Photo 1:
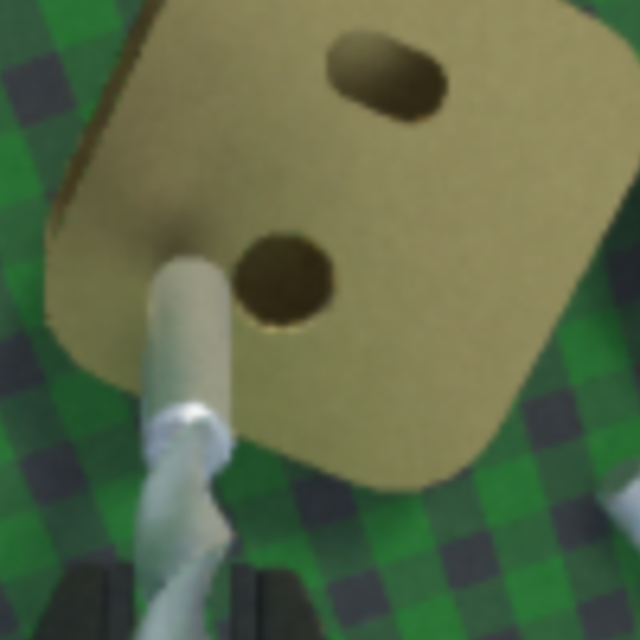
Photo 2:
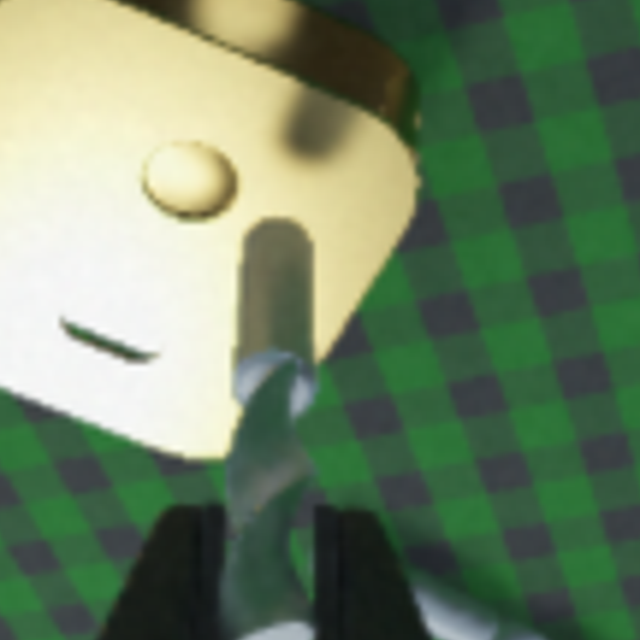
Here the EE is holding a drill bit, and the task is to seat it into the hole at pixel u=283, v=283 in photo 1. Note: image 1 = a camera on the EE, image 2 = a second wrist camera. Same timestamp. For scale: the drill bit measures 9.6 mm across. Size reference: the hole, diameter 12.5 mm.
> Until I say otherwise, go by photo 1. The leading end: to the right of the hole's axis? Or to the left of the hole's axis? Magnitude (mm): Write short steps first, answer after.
Leading end at [189, 290], hole at [283, 283]
Gap along the axis ≈ 9.8 mm
Pushed straight in, it lands at [184, 265]
Its miss has a component of 90.0 px left
Scale that way ≈ 7.96 px/mm
Offset = 90.0 / 7.96 = 11.3 mm
So: Left, 11.3 mm

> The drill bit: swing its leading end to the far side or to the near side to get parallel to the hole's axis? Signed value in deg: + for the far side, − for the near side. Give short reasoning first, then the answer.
Leading end at [189, 290]
50 mm back along its center line: [183, 527]
If it were straight, that would be at [225, 454]
The difference has a component of 61.3 px to the far side
At about 9.5 px/mm, that's 61.3 / 9.5 = 6.5 mm
Its back end leans asin(6.5 / 50) = 7° that way, so its leading end points to the near side
So: 7

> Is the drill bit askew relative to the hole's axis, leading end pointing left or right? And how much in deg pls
Right, 7°

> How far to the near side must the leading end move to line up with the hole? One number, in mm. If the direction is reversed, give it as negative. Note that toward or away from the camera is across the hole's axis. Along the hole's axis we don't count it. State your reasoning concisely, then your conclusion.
Photo 1: leading end at [189, 290], hole at [283, 283]
Photo 2: leading end at [276, 245], hole at [190, 183]
Let g be the gap along the axis, d the offset away from photo 1's camera, and s the offset to the right in photo 1
s ≈ -11.3 mm
In photo 1 it looks -3.2 mm out along the axis: 0.33 g + 0.94 d + 0.07 s = -3.2
In photo 2 it looks 5.4 mm out along the axis: 0.57 g - 0.72 d + 0.4 s = 5.4
Solving: g = 9.8 mm, d = -6.0 mm
So: -6.0
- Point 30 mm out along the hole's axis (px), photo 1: [314, 366]
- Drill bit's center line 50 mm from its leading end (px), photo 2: [271, 461]
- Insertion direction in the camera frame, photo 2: [0.08, -0.65, 0.75]
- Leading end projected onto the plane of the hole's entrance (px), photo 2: [283, 203]
